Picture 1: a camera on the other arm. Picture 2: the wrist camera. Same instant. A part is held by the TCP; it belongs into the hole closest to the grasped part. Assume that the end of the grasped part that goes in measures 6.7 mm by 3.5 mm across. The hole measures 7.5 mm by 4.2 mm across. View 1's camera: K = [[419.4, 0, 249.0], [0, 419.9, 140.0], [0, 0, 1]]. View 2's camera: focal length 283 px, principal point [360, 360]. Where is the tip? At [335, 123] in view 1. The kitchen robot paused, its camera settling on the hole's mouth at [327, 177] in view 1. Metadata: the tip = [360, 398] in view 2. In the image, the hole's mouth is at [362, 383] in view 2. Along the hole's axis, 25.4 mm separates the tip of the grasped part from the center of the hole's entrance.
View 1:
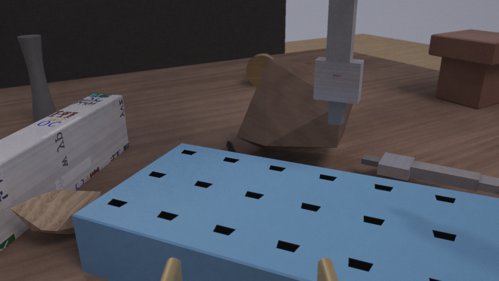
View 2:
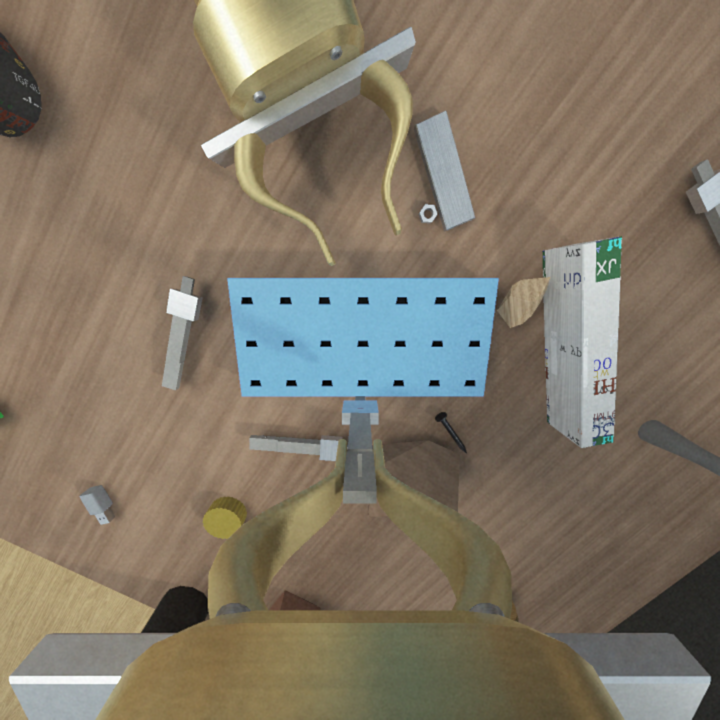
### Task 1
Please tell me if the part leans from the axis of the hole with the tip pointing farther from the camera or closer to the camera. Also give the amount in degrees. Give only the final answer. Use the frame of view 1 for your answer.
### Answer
Farther, 2°
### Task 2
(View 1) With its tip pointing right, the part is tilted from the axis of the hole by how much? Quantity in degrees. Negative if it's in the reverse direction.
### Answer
0
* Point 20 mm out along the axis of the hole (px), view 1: [330, 135]
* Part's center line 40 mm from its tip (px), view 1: [341, 24]
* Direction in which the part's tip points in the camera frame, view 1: [0.02, 0.91, 0.41]
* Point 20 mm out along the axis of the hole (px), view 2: [363, 395]
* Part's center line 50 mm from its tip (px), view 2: [360, 444]
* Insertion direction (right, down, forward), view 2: [0.00, -0.27, 0.96]
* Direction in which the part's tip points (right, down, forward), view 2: [0.00, -0.23, 0.97]
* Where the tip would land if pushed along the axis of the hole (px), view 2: [360, 383]
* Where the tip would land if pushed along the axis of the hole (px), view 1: [331, 178]
